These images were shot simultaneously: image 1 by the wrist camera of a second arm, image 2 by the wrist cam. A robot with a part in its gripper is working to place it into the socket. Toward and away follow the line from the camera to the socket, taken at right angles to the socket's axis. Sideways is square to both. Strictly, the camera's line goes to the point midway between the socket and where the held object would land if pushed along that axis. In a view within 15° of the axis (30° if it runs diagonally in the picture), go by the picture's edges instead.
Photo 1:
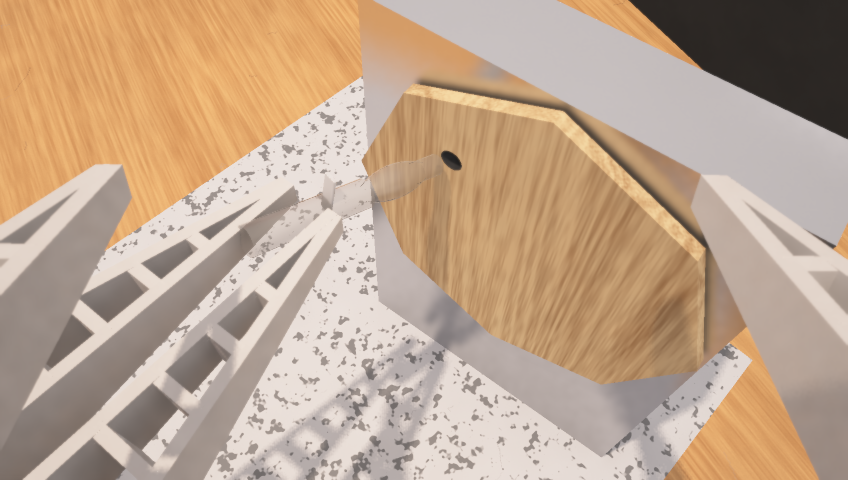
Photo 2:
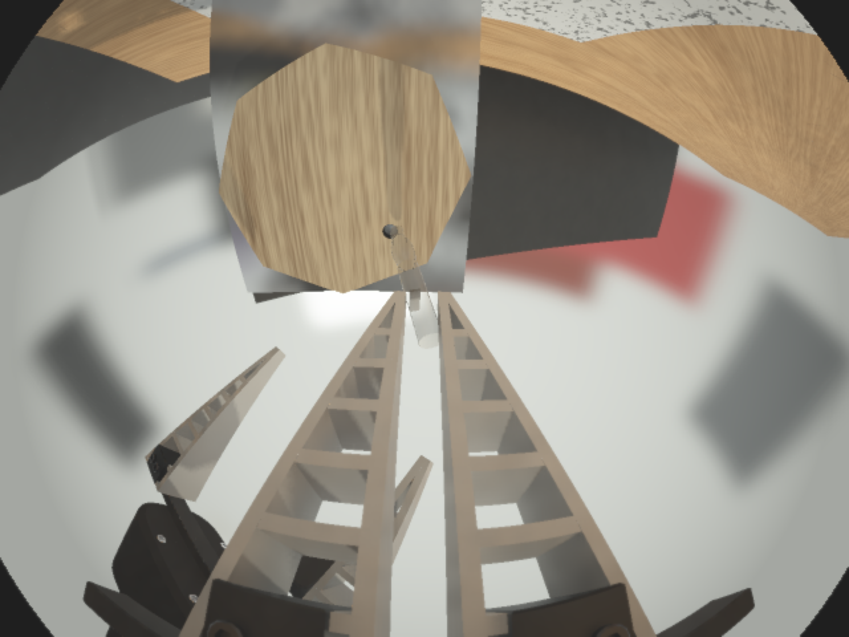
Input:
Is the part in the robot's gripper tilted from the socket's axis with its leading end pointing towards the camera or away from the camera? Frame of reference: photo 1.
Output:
Away

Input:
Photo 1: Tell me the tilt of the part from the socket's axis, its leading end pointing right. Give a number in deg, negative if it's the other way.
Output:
19

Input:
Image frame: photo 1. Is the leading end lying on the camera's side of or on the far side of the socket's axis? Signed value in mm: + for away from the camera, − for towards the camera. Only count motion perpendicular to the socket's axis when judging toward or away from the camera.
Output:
2

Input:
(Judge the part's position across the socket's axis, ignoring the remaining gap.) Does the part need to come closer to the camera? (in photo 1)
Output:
Yes.

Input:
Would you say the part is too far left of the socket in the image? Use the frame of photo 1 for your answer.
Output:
Yes

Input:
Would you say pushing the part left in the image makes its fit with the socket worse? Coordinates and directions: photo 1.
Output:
Yes
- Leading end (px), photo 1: [436, 164]
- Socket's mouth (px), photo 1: [451, 160]
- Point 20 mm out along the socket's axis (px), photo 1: [408, 207]
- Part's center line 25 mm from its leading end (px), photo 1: [365, 193]
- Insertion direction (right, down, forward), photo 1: [0.60, -0.68, 0.43]
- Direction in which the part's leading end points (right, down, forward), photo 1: [0.75, -0.37, 0.55]
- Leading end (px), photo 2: [396, 230]
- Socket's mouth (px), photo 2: [390, 231]
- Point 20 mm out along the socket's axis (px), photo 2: [384, 248]
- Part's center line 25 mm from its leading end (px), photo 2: [407, 267]
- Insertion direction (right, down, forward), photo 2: [0.00, -0.60, 0.80]
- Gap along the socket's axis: 3 mm
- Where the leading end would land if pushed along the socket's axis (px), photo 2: [396, 228]
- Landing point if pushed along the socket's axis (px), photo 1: [442, 158]

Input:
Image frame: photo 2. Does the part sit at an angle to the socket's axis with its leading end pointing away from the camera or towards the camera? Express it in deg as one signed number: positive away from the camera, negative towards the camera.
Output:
-11

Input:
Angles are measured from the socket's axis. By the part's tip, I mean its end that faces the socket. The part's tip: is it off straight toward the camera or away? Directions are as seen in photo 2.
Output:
Toward, by 11°.
